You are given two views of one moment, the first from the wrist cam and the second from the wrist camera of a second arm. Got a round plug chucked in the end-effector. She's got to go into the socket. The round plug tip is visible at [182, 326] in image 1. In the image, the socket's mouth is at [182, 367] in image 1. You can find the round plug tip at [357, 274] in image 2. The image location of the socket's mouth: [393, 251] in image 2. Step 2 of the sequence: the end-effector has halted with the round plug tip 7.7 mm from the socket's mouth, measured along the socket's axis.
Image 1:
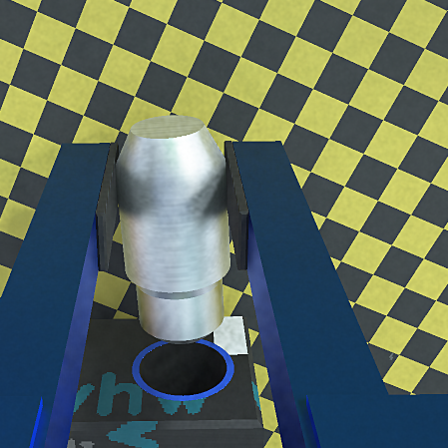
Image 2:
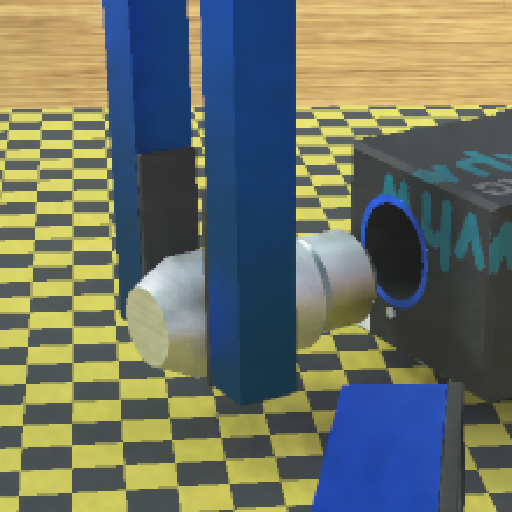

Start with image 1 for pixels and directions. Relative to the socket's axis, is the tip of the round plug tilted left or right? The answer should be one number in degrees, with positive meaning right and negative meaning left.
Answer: 2

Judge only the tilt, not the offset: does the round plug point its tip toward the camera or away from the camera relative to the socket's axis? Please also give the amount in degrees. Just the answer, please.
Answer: 0°

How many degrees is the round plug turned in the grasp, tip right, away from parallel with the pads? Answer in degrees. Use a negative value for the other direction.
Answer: 3

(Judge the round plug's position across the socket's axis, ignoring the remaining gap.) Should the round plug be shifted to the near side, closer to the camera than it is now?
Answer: Yes
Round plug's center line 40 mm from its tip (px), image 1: [167, 137]
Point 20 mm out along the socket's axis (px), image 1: [179, 279]
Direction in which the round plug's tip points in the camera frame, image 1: [0.08, 0.93, 0.37]
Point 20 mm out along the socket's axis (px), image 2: [298, 273]
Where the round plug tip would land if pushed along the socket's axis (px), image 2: [392, 265]
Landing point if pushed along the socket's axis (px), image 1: [183, 359]
